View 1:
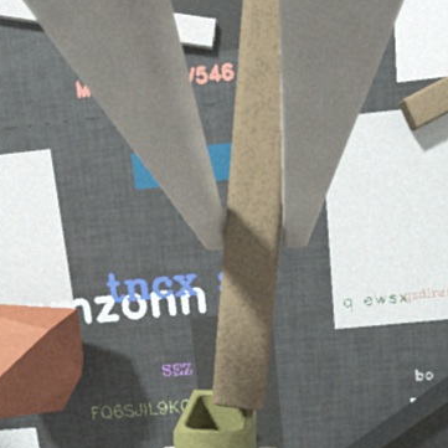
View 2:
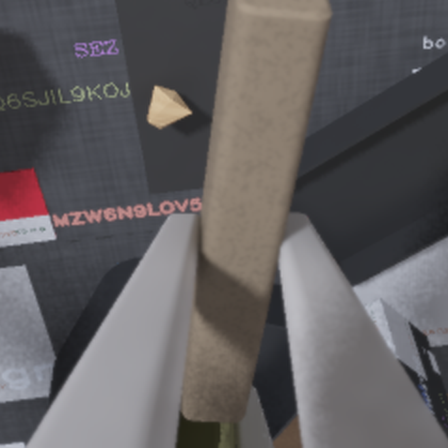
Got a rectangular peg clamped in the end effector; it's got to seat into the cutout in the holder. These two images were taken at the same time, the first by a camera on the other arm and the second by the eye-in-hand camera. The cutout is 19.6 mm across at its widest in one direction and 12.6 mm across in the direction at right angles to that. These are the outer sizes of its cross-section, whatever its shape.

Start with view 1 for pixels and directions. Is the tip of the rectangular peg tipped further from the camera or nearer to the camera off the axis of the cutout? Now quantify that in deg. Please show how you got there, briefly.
If it were straight, the rectangular peg would be seen about 68° from end-on
It's seen about 67° from end-on
Its back end leans 68 - 67 = 1° nearer to the camera, so its tip points further from the camera
Answer: 1° further

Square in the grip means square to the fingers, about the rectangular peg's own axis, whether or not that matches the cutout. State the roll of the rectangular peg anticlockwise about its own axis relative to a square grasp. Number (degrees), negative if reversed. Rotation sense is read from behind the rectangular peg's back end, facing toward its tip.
1

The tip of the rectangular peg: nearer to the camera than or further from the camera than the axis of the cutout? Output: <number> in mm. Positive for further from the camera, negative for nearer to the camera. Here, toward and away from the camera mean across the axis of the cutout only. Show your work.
View 1: tip at (240,392), cutout at (218,409)
View 2: tip at (213,370), cutout at (187,395)
Let g be the gap along the axis, d the offset away from view 1's camera, and s the offset to the right in view 1
s ≈ 5.2 mm
In view 1 it looks 3.7 mm out along the axis: 0.91 g + 0.41 d - 0.01 s = 3.7
In view 2 it looks 3.6 mm out along the axis: 0.48 g + 0.88 d + 0.03 s = 3.6
Solving: g = 3.1 mm, d = 2.2 mm
Answer: 2.2

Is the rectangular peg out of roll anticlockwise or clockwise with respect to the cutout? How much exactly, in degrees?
1° anticlockwise

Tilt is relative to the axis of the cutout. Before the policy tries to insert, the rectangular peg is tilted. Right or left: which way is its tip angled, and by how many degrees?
Left, 5 degrees

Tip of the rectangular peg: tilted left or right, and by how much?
Left by 5°

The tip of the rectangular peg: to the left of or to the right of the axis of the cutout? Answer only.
Right

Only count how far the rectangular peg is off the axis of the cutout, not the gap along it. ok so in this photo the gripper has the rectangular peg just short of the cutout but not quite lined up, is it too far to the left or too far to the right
too far to the right
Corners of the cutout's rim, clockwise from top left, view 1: (199,392), (248,394), (242,430), (183,428)
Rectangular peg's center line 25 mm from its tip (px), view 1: (249,289)
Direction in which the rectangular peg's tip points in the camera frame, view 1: [-0.08, 0.99, 0.15]
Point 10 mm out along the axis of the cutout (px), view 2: (186,363)
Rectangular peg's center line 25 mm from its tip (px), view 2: (228,285)
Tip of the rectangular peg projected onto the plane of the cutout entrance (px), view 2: (213,380)
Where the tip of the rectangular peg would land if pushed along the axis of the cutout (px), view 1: (240,405)
